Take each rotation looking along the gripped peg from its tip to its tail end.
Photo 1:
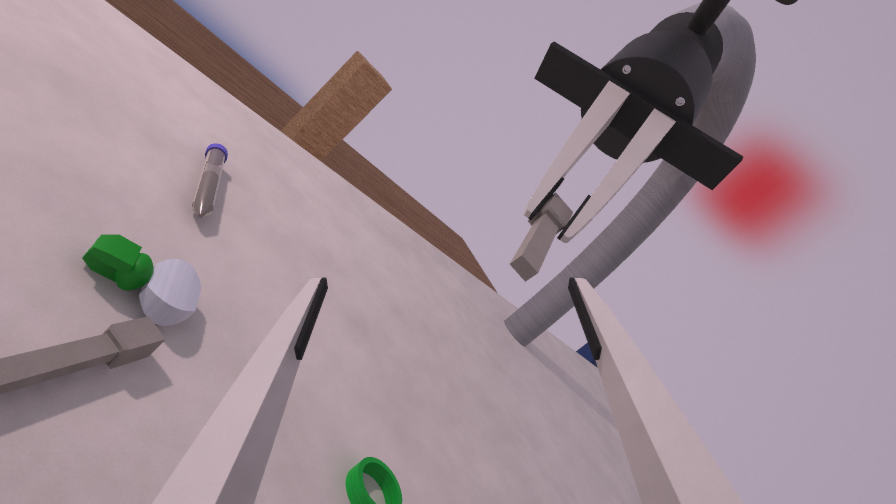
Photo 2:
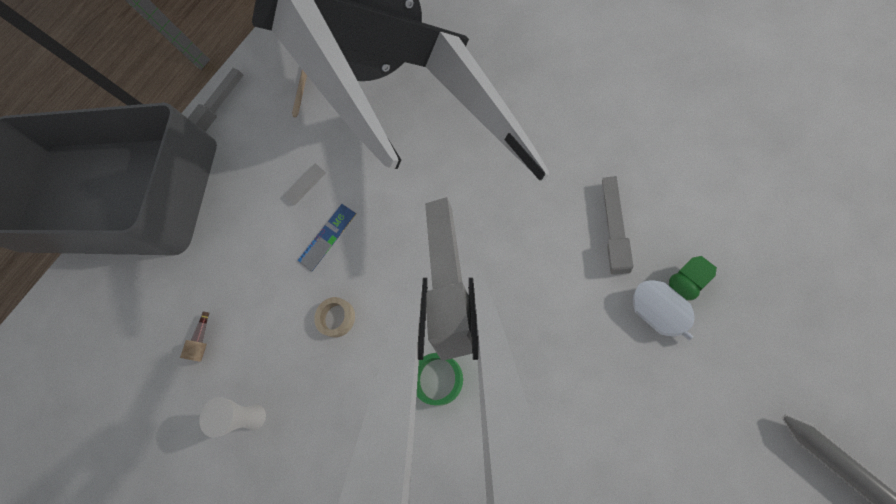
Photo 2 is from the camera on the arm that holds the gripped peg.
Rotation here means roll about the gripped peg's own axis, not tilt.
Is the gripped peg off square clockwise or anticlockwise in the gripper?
Clockwise
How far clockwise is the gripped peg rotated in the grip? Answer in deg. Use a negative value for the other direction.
17
